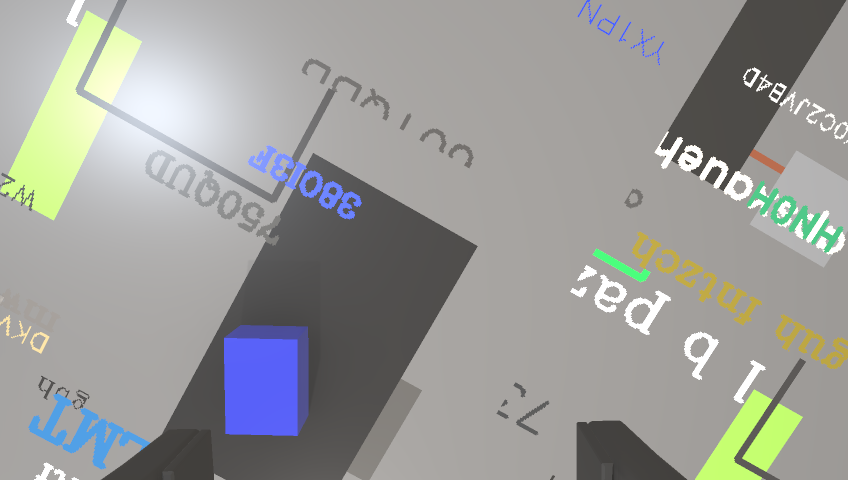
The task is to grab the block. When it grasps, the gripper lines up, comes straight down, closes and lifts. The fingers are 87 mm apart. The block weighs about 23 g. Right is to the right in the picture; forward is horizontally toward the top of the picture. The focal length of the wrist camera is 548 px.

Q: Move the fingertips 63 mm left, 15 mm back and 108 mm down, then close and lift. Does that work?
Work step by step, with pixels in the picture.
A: Open fingertips: (169, 376) and (366, 372)
Their height above the table: 7 mm
Way in: clear.
The fingers overlap it by 14 mm from their tips.
Width at the pads: 30 mm
Once gripped, the pads press on it head-on.
Weight: about 23 g
Center of mass: (268, 378), 0 mm horizontally from the middle of where it's gripped
The pads can hold that.
Answer: Yes

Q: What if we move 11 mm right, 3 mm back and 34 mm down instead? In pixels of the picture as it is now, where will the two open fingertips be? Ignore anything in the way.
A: (295, 423) and (583, 417)
